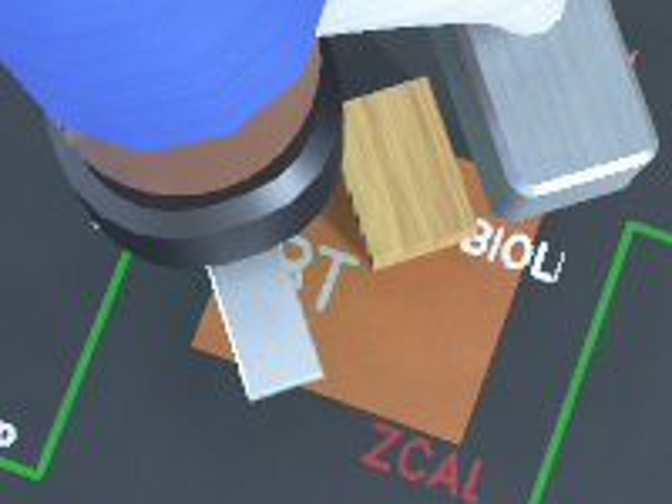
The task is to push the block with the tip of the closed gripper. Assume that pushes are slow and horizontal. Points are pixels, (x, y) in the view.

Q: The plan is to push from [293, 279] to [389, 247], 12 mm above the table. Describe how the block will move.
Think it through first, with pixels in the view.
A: In the view, it goes mostly right.
The center of mass is at [399, 174].
The push's line passes below the center of mass.
Pushing right, below the center of mass, turns it counterclockwise.
Answer: It slides, and turns counterclockwise by about 15° (seen from above).
